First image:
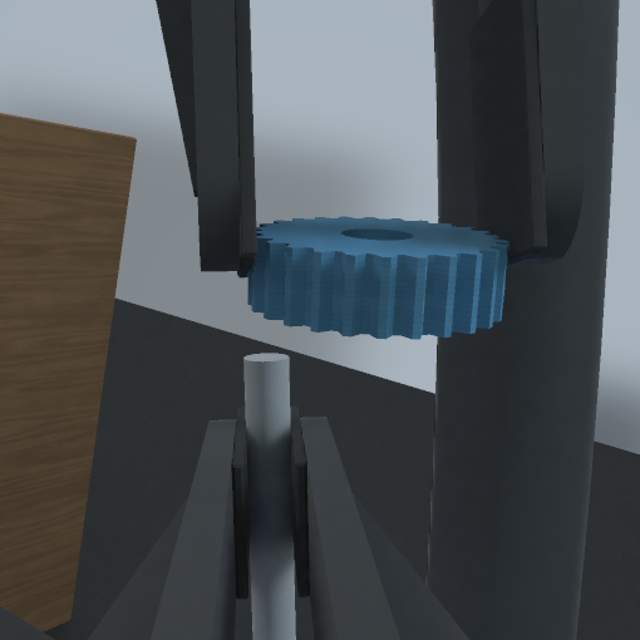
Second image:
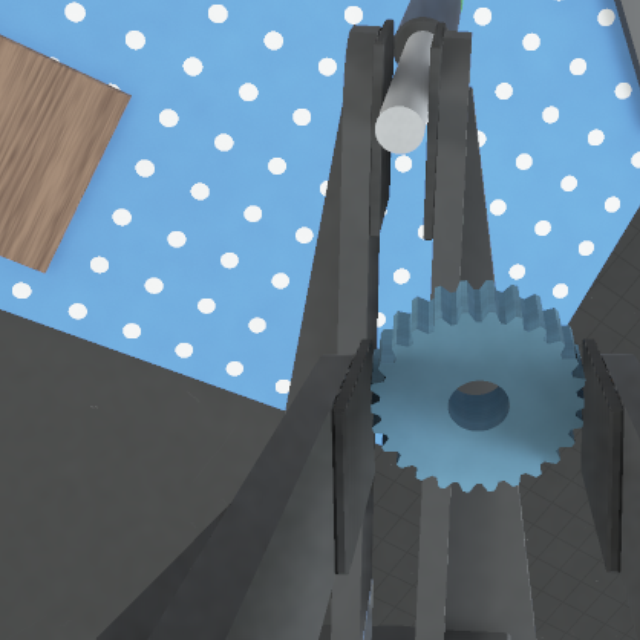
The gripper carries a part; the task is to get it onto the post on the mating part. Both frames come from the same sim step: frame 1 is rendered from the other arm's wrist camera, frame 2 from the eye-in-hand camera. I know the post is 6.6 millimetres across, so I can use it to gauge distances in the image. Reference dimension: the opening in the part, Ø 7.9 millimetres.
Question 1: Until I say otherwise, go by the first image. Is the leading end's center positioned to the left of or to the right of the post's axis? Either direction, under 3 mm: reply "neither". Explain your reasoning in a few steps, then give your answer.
Leading end at [373, 305], post at [266, 357]
Gap along the axis ≈ 11.0 mm
Pushed straight on, it lands at [374, 402]
Its miss has a component of 105.3 px to the right
Scale that way ≈ 7.78 px/mm
Offset = 105.3 / 7.78 = 13.5 mm
=> right
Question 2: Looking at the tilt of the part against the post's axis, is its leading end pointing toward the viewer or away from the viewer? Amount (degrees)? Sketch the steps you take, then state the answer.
If it were straight, the part would be seen about 82° from end-on
It's seen about 77° from end-on
Its tail end leans 82 - 77 = 5° toward the viewer, so its leading end points away from the viewer
=> 5 degrees away
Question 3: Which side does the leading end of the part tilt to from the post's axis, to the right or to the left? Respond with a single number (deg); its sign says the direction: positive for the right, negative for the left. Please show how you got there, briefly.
Leading end at [373, 305]
10 mm back along its center line: [378, 215]
If it were straight, that would be at [372, 214]
The difference has a component of 5.5 px to the right
At about 9.28 px/mm, that's 5.5 / 9.28 = 0.6 mm
Its tail end leans asin(0.6 / 10) = 3° that way, so its leading end points to the left
=> -3
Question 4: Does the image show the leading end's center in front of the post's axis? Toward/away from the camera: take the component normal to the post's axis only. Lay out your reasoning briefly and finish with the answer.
The first image: leading end at [373, 305], post at [266, 357]
The second image: leading end at [476, 370], post at [399, 130]
Let g be the gap along the axis, d the offset away from the first image's camera, and s the offset to the right in the first image
s ≈ 13.5 mm
In the first image it looks 5.4 mm out along the axis: 0.98 g + 0.19 d - 0.01 s = 5.4
In the second image it looks 27.7 mm out along the axis: 0.28 g - 0.94 d - 0.18 s = 27.7
Solving: g = 11.2 mm, d = -28.7 mm
=> yes
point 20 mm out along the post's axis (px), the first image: [262, 218]
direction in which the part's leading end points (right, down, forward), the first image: [-0.03, 0.97, 0.25]
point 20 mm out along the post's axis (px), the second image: [386, 176]
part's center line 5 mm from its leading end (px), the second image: [478, 392]
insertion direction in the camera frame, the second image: [-0.01, -0.35, 0.94]
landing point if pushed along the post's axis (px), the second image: [477, 333]
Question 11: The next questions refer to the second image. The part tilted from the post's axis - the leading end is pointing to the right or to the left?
left
